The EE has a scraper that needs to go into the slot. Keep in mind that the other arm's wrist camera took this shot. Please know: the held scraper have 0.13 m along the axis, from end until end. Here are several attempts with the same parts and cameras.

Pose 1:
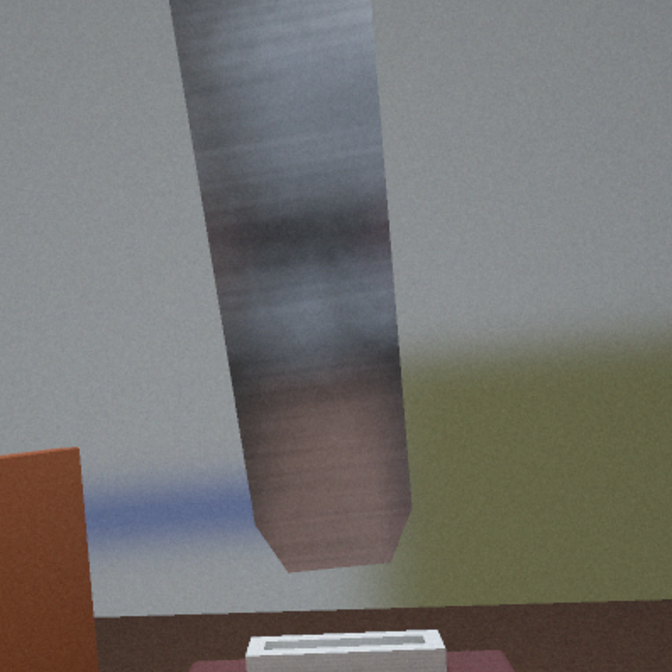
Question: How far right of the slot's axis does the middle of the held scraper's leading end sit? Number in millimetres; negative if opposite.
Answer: 0

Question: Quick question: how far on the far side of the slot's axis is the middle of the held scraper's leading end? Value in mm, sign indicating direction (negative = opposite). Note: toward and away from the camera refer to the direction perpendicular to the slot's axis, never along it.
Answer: 0

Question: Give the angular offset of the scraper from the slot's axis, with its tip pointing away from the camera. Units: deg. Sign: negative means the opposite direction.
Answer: 16

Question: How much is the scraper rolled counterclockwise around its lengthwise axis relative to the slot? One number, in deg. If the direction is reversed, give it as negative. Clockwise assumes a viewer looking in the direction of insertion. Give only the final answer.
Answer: 0

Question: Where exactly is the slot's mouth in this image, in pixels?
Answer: (343, 642)

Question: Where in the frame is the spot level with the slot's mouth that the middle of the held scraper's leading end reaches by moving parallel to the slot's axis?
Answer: (343, 642)

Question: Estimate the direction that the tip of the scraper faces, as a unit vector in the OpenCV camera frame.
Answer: [0.15, 0.91, 0.38]

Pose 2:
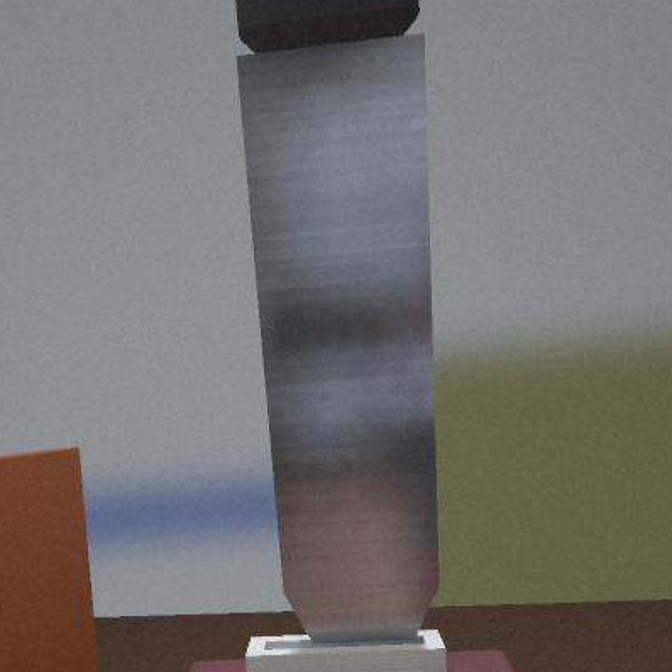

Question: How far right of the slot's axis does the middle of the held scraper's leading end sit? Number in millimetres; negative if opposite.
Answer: 3

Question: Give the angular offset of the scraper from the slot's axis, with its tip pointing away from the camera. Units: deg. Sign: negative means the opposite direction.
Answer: 10

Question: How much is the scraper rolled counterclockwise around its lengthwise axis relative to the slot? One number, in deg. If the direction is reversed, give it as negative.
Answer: 0

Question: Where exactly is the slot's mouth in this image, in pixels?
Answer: (343, 642)

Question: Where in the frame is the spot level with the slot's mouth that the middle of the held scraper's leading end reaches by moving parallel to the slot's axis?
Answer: (363, 641)

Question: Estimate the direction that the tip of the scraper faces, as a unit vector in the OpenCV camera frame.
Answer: [0.09, 0.95, 0.29]

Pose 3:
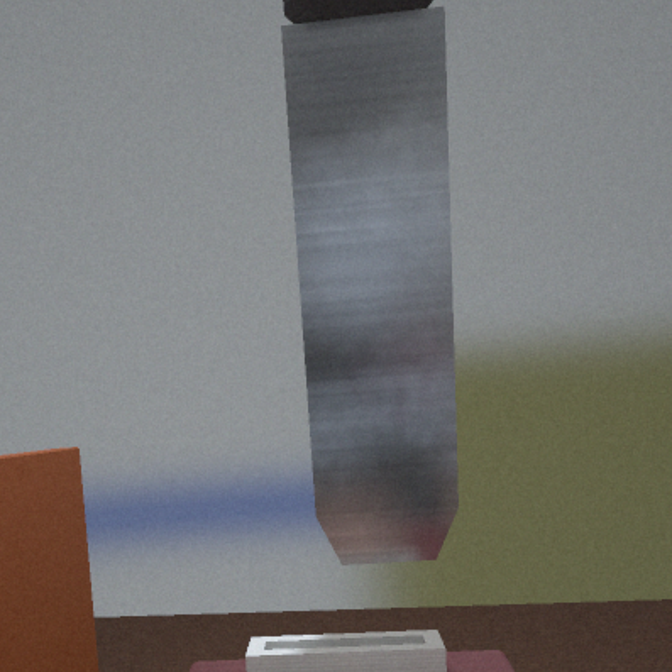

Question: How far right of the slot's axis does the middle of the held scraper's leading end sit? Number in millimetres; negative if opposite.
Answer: 7

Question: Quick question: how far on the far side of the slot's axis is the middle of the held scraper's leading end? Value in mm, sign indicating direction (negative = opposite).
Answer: 11

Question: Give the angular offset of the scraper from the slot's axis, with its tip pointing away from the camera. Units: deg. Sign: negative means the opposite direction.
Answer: 7

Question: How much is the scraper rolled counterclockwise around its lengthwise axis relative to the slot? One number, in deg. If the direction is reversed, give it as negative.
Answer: 1

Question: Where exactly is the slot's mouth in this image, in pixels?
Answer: (343, 642)

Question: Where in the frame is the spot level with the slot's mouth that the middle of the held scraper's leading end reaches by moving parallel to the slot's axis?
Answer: (391, 617)

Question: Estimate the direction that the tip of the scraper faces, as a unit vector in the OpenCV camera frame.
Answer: [0.09, 0.97, 0.23]

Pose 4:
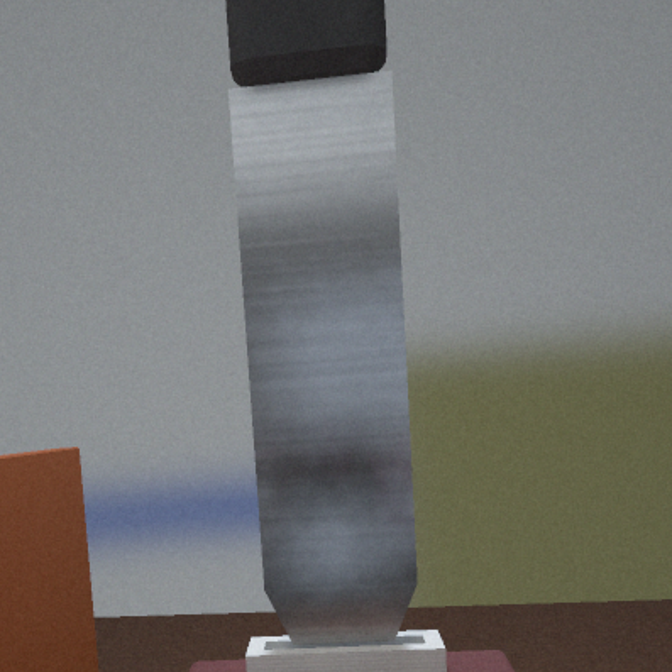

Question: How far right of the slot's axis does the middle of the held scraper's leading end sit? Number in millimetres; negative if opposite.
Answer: 0

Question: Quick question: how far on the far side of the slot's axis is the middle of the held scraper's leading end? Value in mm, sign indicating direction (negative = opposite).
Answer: 0

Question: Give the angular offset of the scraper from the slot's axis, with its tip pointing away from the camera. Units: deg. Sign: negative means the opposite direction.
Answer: 0

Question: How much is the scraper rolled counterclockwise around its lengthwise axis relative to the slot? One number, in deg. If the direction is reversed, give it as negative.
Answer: 0

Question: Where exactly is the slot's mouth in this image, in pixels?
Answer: (343, 642)

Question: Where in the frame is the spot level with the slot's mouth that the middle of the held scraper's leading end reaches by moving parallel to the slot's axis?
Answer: (343, 642)

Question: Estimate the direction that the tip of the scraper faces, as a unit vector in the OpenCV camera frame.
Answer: [0.07, 0.99, 0.11]

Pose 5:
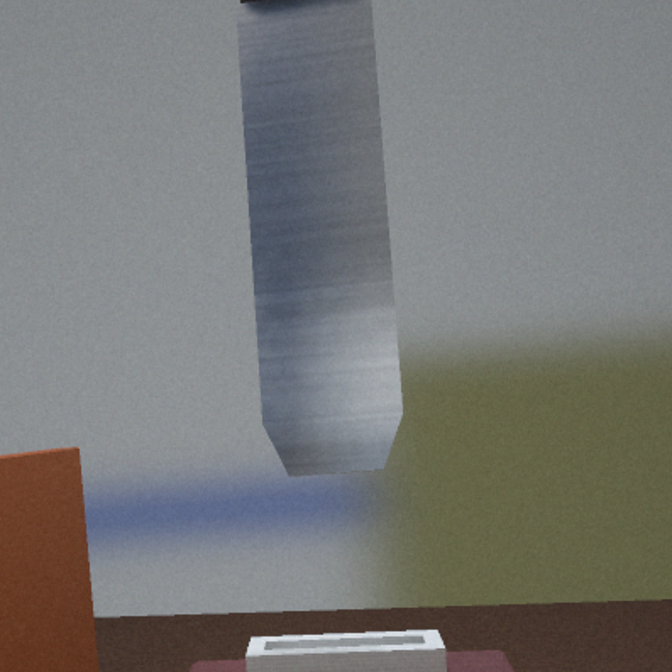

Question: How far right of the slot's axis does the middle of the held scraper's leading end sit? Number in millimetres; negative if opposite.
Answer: 0

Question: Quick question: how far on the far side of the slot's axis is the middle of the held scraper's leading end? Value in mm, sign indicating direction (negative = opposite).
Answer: 11

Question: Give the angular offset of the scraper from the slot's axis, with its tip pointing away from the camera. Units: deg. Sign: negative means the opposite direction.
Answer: -10

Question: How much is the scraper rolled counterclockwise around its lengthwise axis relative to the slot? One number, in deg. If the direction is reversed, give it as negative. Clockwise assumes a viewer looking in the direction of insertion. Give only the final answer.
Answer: -2

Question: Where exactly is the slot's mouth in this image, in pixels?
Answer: (343, 642)

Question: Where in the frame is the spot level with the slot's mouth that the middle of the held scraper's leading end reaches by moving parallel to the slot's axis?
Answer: (345, 620)

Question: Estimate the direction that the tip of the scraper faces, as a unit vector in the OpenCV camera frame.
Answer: [0.06, 1.00, -0.07]

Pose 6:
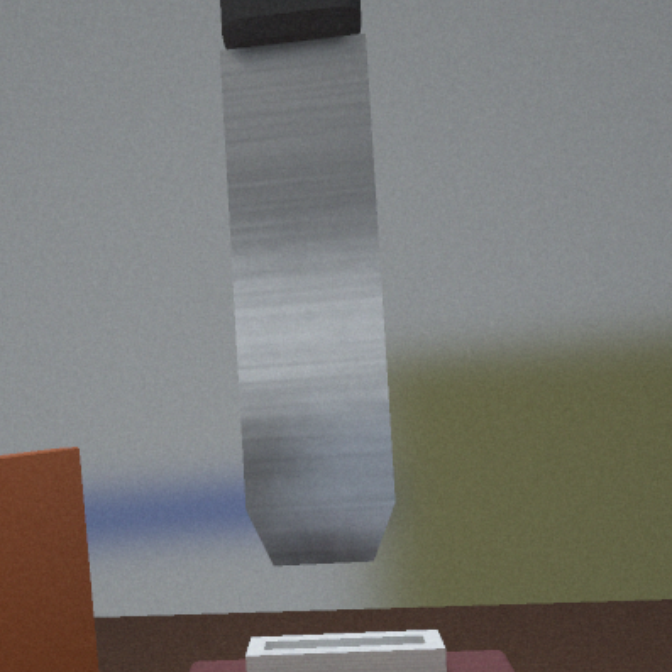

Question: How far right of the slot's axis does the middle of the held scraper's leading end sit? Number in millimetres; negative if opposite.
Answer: -2

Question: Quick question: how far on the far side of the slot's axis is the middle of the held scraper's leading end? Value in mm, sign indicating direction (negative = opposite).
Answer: 2

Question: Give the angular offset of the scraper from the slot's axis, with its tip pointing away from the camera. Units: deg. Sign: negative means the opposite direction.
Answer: -8

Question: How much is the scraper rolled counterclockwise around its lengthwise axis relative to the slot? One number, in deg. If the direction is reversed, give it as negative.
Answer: 0

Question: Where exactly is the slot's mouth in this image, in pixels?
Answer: (343, 642)

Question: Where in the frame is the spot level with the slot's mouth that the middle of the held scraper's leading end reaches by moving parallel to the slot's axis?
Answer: (328, 637)

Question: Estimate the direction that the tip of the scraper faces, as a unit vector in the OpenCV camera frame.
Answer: [0.06, 1.00, -0.03]
